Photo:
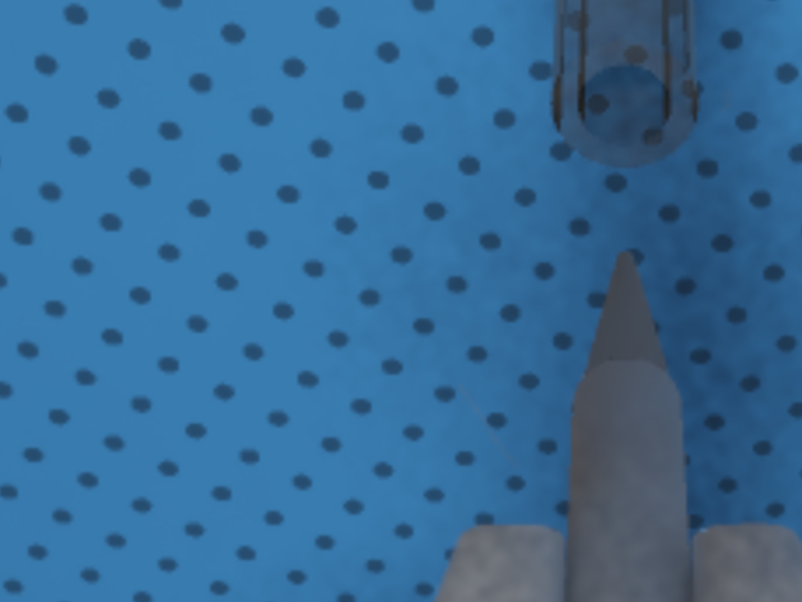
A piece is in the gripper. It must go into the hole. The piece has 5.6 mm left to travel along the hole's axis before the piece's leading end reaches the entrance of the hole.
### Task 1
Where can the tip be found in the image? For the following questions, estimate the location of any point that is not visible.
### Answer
(625, 259)
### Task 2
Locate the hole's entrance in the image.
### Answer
(624, 105)
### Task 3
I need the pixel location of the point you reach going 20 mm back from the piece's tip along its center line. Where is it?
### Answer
(626, 380)
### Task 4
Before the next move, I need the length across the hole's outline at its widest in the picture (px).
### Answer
93
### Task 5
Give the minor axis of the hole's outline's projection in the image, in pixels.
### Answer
80
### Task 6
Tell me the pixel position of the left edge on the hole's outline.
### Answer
(578, 105)
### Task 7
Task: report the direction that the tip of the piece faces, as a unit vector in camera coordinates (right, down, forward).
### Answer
[-0.02, -0.49, 0.87]
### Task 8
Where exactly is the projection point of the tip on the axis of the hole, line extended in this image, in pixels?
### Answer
(624, 150)
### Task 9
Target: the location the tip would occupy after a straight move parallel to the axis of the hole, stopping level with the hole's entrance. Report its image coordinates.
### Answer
(625, 213)
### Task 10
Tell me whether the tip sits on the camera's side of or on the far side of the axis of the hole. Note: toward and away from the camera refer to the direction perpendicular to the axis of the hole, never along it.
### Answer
far side
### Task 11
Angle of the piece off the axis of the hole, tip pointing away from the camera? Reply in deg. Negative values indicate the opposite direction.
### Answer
+13
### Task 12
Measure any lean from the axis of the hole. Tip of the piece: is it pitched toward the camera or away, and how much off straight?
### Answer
Away, 13°
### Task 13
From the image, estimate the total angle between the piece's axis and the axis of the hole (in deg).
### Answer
13
